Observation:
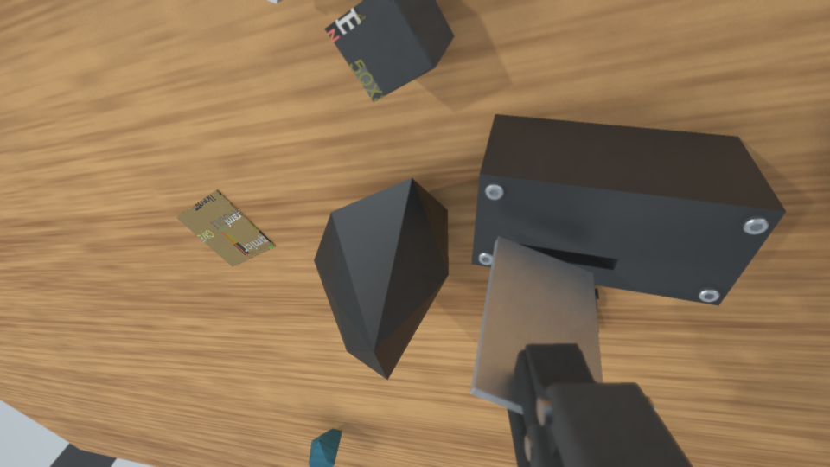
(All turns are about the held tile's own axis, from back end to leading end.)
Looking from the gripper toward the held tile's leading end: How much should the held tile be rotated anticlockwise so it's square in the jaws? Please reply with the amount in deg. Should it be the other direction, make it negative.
16.9

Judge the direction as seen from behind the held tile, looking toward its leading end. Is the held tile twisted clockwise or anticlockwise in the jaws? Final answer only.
clockwise

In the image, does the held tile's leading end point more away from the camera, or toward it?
away

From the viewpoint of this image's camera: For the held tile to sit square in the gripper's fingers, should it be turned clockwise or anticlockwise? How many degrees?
16.9° anticlockwise
